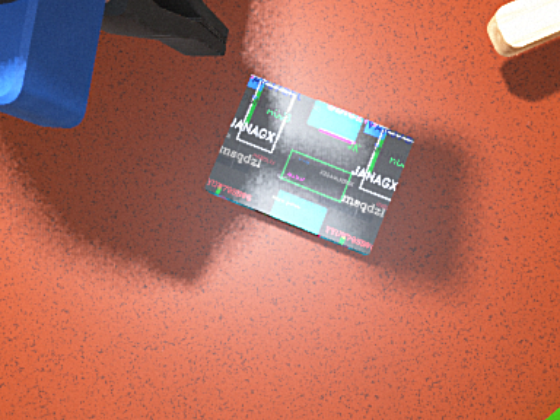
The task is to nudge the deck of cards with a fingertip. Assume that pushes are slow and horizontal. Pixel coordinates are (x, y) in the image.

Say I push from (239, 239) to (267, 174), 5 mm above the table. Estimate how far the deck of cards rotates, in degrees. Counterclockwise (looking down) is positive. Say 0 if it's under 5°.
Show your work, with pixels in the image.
In the image, it goes mostly up.
The center of mass is at (309, 166).
The push's line passes left of the center of mass.
Pushing up, left of the center of mass, turns it clockwise.
Answer: -17
